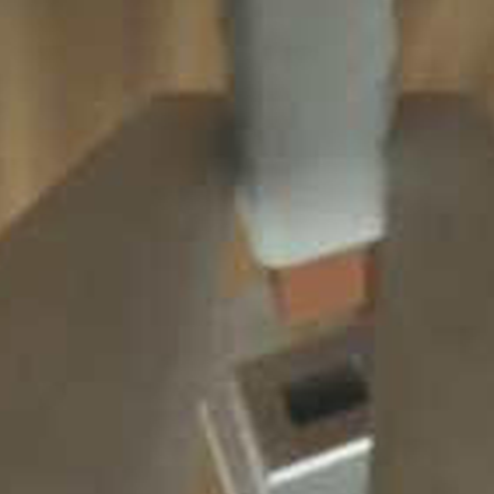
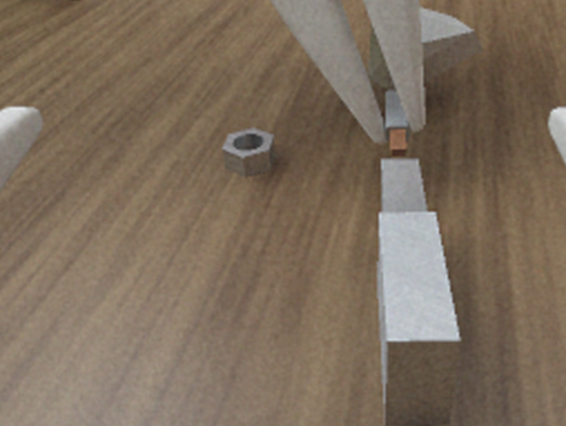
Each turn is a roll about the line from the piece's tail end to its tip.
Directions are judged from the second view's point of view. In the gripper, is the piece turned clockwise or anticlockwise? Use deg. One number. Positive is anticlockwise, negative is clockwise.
-20
